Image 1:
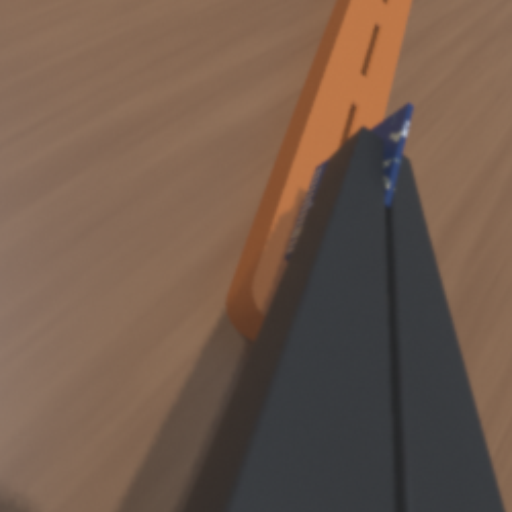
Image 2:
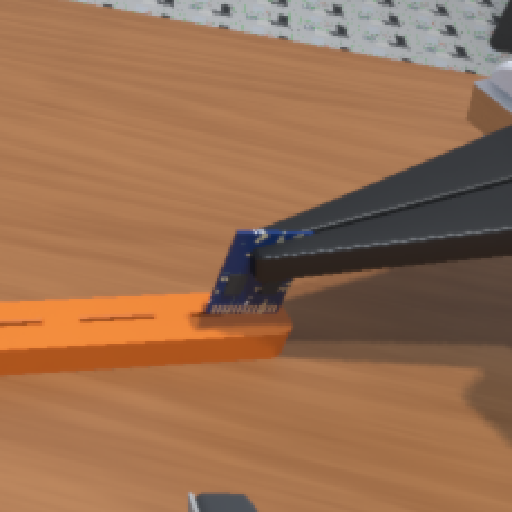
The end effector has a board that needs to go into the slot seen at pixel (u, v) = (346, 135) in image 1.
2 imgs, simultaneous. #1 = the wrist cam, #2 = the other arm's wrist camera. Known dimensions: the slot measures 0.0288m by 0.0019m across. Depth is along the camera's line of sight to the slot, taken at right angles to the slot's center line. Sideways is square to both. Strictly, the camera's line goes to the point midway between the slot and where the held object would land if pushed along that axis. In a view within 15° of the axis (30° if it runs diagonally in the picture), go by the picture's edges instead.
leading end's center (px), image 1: (302, 213)
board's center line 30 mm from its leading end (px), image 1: (379, 164)
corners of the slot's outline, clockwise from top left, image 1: (353, 102), (358, 105), (339, 172), (333, 169)
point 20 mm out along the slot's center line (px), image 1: (390, 103)
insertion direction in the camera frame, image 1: [-0.64, 0.45, 0.63]
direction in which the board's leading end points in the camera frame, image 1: [-0.62, 0.42, 0.67]
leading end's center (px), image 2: (241, 312)
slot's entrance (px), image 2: (117, 317)
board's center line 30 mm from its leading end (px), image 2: (269, 247)
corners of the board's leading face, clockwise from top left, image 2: (204, 310), (275, 310), (277, 313), (205, 314)
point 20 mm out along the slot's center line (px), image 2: (127, 276)
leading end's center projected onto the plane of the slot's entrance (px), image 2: (234, 331)
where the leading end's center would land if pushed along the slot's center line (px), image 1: (280, 227)
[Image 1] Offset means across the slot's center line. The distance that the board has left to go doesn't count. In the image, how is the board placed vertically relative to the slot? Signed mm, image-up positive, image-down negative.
-10.1 mm
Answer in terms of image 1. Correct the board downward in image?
No
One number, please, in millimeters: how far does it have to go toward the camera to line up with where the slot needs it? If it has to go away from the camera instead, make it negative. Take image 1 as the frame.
-42.6 mm
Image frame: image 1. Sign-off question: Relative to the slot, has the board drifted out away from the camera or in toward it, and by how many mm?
In toward the camera, 42.6 mm
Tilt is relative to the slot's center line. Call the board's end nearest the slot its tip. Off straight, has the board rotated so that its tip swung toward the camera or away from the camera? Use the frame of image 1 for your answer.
Away from the camera
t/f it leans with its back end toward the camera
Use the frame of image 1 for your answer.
true
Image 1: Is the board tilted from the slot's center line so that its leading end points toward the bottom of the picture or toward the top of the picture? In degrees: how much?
up, 0.8°
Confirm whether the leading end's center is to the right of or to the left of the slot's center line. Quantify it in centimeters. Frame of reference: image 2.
right, 4.23 cm
